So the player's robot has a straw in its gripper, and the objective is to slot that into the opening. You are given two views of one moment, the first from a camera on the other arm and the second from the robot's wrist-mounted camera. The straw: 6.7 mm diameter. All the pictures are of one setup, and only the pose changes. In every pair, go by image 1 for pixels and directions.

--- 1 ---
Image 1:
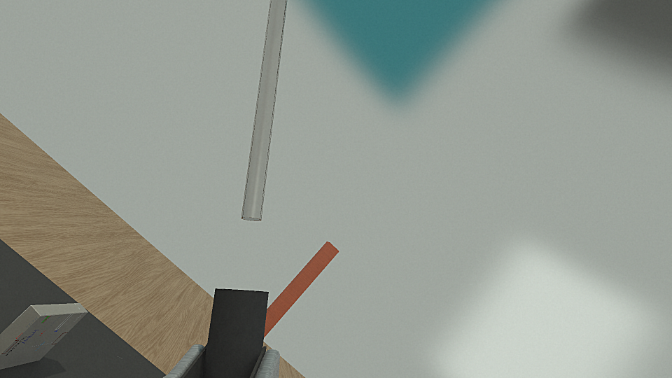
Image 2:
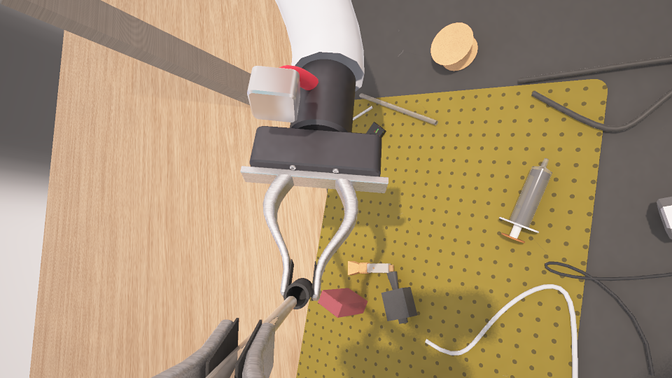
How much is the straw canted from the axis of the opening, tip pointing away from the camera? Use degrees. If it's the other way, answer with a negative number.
0
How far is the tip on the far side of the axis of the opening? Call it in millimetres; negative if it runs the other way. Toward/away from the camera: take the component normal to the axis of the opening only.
0.0
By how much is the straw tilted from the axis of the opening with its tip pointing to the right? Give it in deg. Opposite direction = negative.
0
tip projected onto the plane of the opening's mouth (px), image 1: (242, 290)
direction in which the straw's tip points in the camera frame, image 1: [-0.06, 0.96, -0.26]

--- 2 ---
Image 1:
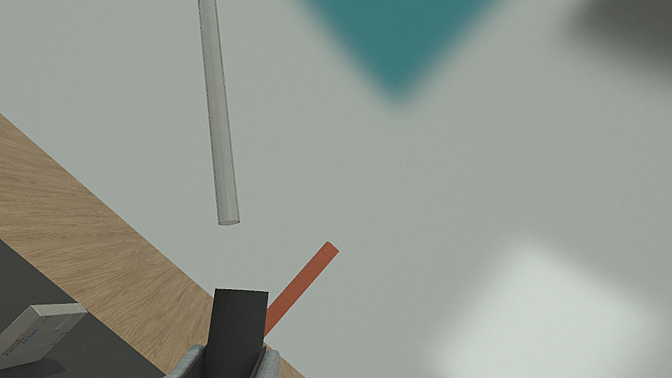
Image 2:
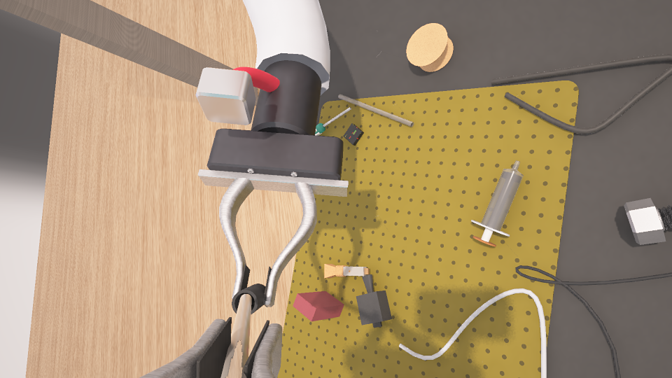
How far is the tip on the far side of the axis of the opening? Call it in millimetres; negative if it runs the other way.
-4.1
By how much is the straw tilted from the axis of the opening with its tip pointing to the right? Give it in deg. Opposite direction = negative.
+13
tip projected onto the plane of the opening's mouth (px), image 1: (219, 289)
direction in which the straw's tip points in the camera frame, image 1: [0.17, 0.95, -0.25]

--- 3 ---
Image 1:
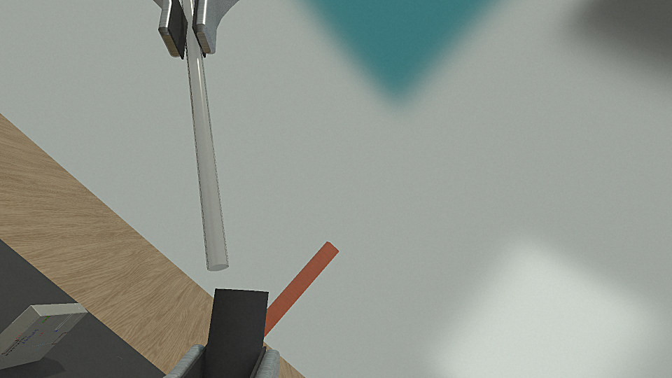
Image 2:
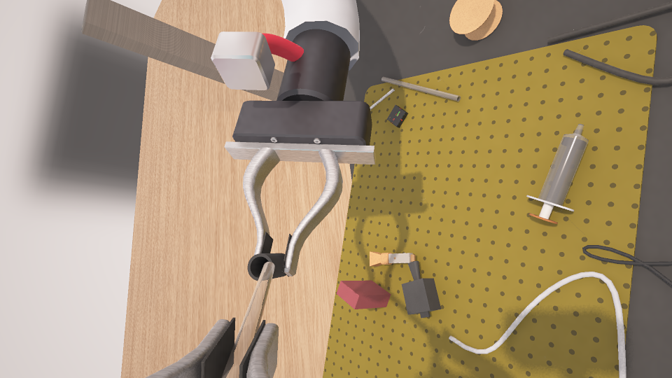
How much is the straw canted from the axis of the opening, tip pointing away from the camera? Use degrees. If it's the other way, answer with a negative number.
-16
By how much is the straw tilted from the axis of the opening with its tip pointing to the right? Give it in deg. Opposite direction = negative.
+14
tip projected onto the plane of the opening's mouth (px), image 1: (215, 288)
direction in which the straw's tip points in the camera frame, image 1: [0.25, 0.86, -0.44]

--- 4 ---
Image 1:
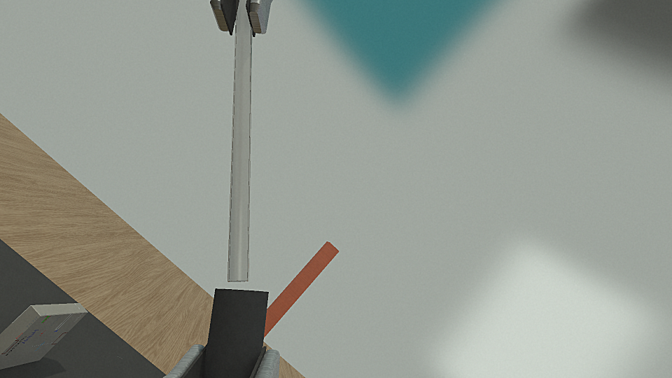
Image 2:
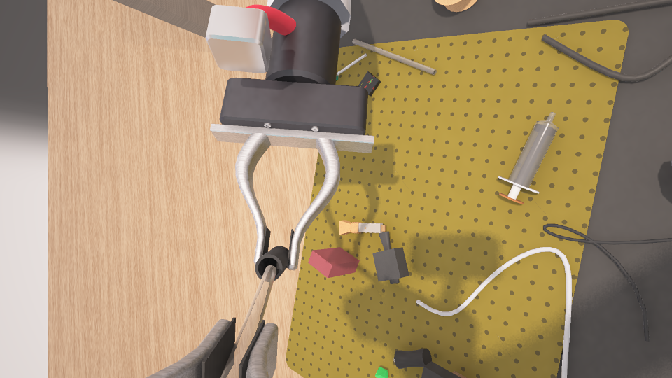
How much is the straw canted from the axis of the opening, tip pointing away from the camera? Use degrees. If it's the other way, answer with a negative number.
-4
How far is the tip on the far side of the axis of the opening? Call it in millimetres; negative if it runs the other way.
+1.3
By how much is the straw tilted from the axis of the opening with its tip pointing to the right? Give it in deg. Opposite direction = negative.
+6
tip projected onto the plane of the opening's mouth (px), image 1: (237, 289)
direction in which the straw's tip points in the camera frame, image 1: [0.06, 0.95, -0.30]

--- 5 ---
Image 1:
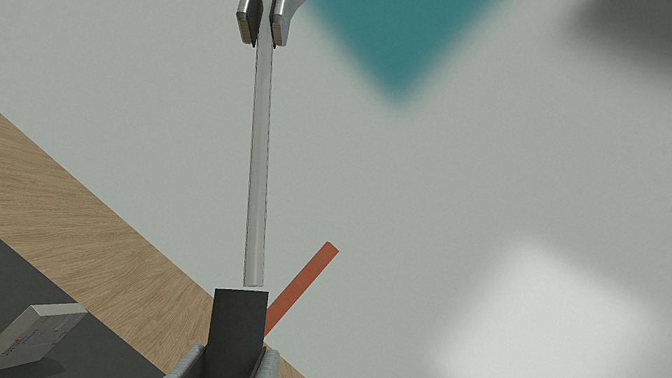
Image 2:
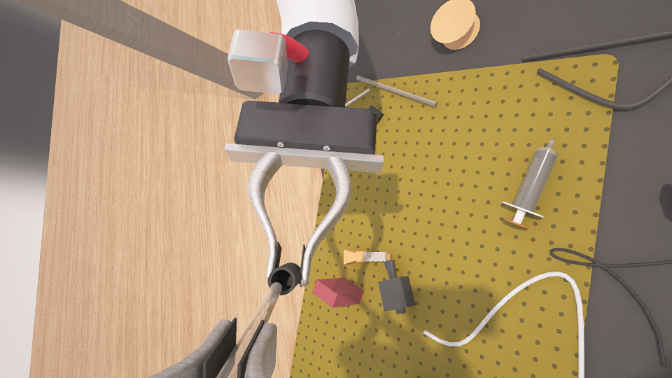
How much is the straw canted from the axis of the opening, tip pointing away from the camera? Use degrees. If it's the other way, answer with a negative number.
-4
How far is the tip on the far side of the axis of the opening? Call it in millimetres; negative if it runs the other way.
+3.5
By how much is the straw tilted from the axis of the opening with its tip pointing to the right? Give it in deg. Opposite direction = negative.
+4
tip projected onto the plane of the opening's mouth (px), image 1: (252, 290)
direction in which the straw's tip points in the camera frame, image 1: [0.02, 0.95, -0.32]
